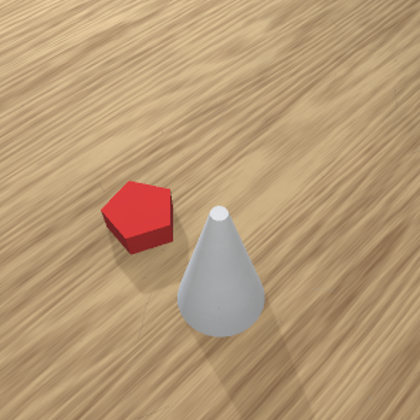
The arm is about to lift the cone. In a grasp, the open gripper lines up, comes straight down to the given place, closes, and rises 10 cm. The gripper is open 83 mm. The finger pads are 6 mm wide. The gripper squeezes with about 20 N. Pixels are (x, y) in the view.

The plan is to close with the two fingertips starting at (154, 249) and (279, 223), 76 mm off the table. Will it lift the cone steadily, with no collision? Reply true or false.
true
